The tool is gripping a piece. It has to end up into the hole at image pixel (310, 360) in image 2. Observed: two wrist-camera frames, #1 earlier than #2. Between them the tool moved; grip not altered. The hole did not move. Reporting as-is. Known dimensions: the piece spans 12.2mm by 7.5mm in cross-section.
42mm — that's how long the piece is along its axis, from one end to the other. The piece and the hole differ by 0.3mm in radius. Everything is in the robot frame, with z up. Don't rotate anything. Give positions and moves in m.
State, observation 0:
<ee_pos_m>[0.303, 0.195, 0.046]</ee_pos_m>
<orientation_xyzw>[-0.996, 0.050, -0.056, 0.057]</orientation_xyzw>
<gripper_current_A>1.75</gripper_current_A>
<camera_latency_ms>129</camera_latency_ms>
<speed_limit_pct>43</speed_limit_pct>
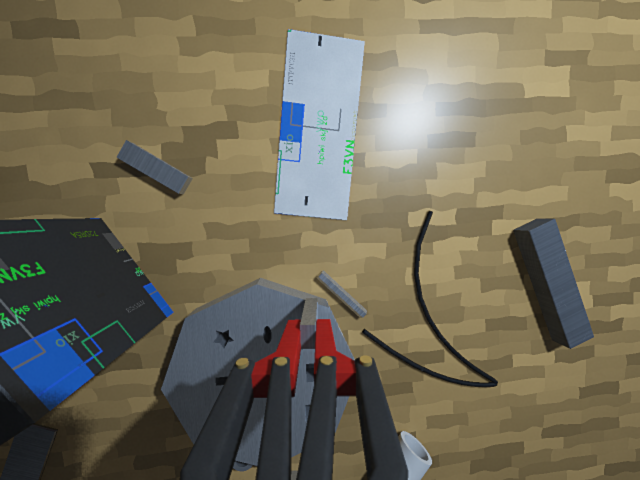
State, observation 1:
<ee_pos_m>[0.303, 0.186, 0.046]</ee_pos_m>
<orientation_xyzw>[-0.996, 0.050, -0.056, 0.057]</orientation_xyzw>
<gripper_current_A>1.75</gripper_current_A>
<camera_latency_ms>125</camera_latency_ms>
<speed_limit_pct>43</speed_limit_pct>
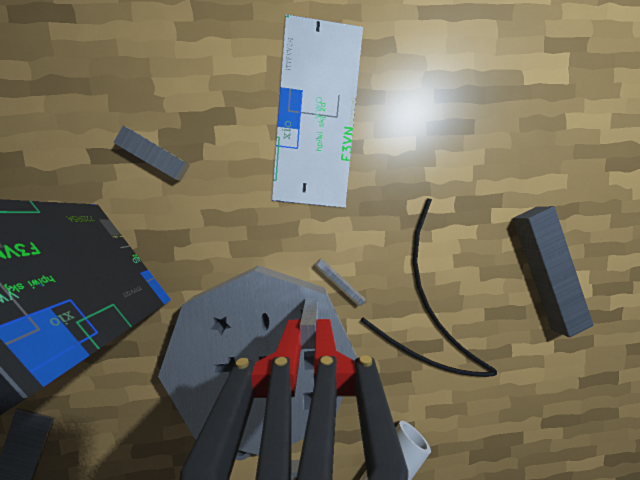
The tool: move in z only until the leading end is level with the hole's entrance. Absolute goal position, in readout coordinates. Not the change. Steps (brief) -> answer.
Now at [0.303, 0.186, 0.046]
Move by [0.000, 0.000, -0.002]
x: 0.303 + 0.000 = 0.303
y: 0.186 + 0.000 = 0.186
z: 0.046 - 0.002 = 0.044
So: [0.303, 0.186, 0.044]
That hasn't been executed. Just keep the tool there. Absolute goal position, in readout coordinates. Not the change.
[0.303, 0.186, 0.046]
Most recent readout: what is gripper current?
1.75 A
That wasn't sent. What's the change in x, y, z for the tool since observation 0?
[0.000, -0.009, 0.000]
